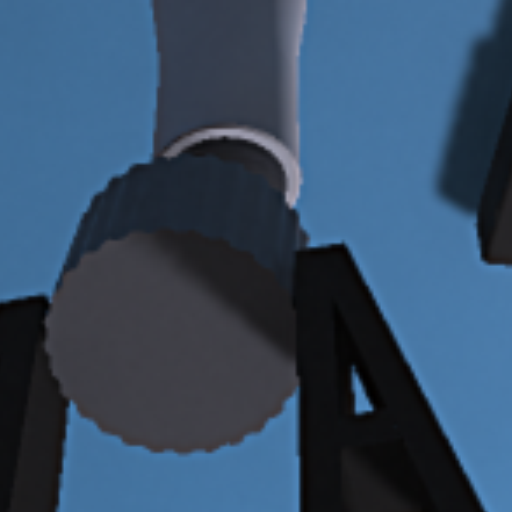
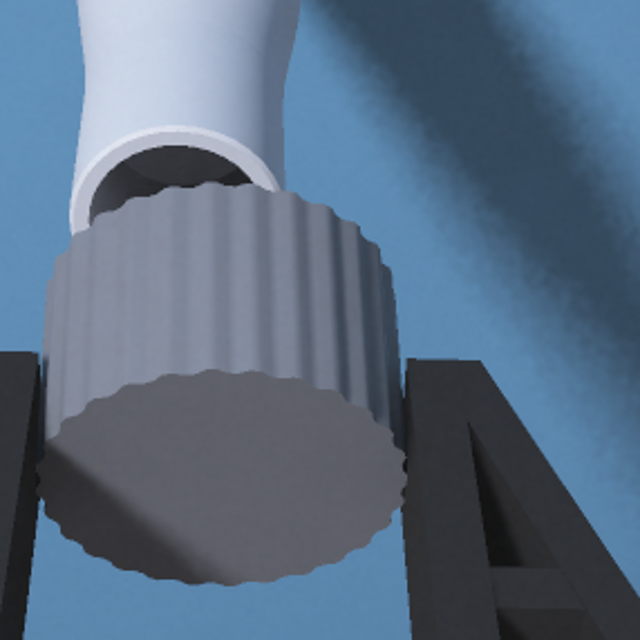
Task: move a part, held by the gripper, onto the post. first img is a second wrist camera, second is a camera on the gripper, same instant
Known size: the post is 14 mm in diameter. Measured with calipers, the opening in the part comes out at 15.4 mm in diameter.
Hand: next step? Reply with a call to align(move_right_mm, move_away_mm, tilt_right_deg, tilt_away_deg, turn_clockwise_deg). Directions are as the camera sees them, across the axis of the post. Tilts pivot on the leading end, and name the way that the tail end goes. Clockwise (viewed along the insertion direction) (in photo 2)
align(-2.8, 0.3, -1, -15, 0)
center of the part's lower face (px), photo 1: (193, 261)
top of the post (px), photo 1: (225, 184)
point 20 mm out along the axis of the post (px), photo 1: (222, 344)
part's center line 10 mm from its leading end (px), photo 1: (179, 321)
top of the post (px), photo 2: (177, 222)
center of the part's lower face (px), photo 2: (220, 303)
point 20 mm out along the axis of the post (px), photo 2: (167, 412)
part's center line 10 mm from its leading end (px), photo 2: (221, 435)
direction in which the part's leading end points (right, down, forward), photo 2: [0.00, -0.79, 0.61]
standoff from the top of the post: 9 mm
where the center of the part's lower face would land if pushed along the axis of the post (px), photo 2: (221, 220)
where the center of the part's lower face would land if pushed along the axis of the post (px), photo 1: (196, 191)
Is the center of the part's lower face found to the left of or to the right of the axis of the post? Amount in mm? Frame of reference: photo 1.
left, 3 mm
